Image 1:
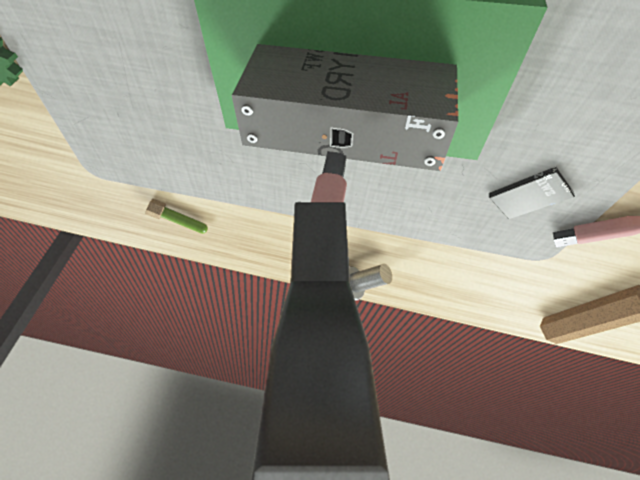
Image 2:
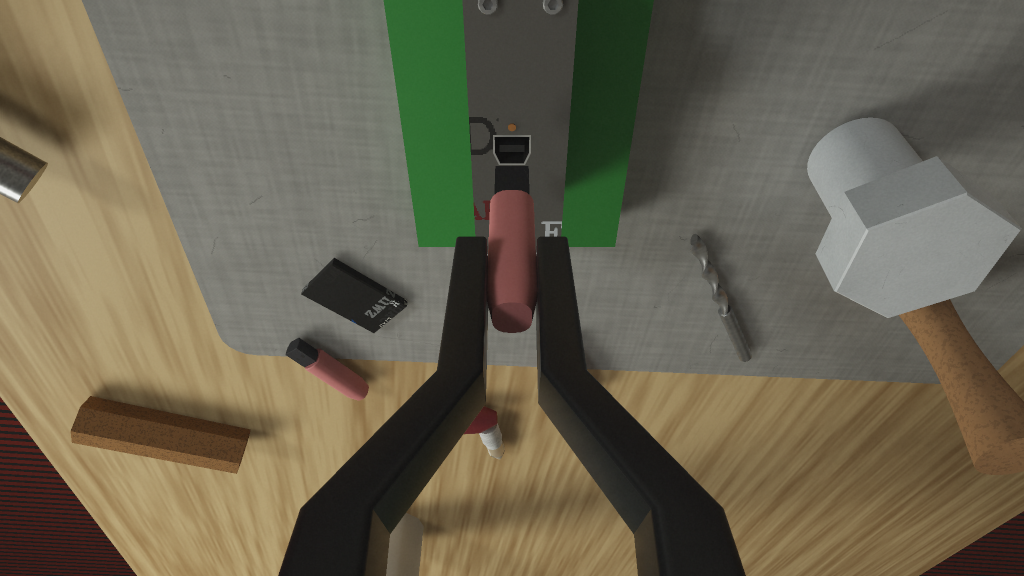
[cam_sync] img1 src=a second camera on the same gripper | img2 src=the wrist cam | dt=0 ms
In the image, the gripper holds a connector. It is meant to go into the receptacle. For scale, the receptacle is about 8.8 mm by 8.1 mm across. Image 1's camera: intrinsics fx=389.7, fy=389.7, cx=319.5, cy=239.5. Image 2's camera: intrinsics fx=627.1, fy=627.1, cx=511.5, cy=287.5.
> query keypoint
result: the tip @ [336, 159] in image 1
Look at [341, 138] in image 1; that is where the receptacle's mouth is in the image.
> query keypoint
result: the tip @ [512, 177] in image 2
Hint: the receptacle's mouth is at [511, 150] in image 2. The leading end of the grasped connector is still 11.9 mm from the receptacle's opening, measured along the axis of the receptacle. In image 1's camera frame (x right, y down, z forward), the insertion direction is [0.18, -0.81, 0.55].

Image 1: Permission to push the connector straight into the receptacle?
Yes. It's lined up and straight, so guide it straight in.
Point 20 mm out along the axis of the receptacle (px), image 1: [333, 174]
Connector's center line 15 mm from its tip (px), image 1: [330, 188]
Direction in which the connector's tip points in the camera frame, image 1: [0.18, -0.81, 0.55]
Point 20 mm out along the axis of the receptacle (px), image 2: [511, 197]
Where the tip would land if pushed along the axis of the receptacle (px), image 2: [512, 150]
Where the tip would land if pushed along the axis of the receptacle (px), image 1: [341, 138]
